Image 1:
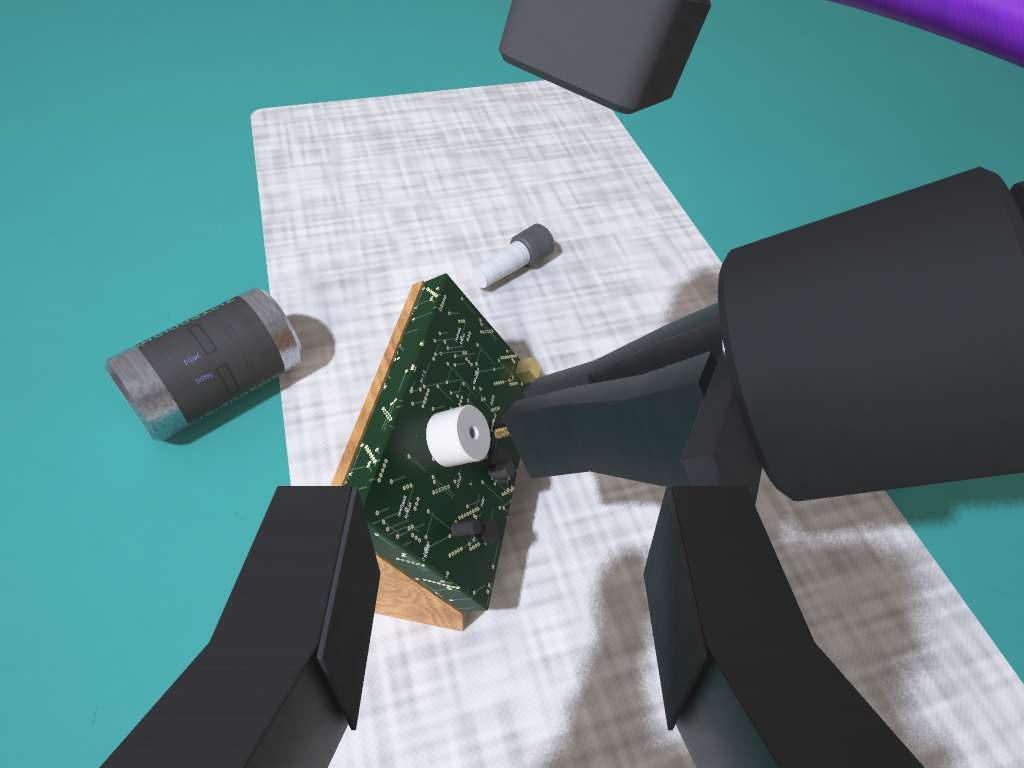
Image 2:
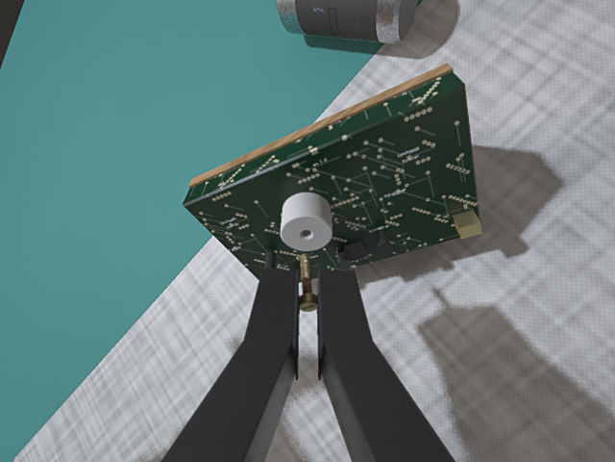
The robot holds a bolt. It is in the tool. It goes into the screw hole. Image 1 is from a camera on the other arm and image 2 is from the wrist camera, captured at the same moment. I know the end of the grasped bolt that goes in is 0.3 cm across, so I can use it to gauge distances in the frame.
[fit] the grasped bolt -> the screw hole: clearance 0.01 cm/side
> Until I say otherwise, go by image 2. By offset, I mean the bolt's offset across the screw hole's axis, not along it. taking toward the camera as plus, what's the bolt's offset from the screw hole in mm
-2.0 mm

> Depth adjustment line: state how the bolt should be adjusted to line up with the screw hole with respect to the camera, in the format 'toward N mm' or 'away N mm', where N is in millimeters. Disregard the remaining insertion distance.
toward 2.0 mm

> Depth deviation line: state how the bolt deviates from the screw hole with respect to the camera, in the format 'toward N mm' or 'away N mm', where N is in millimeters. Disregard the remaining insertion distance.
away 2.0 mm

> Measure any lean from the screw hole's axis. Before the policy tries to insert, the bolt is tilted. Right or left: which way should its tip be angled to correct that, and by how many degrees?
Right, 4 degrees

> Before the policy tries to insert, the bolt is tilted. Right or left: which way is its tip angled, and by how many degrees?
Left, 4 degrees

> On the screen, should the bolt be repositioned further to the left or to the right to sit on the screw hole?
It should be repositioned further to the right.

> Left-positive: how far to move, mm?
-0.6 mm
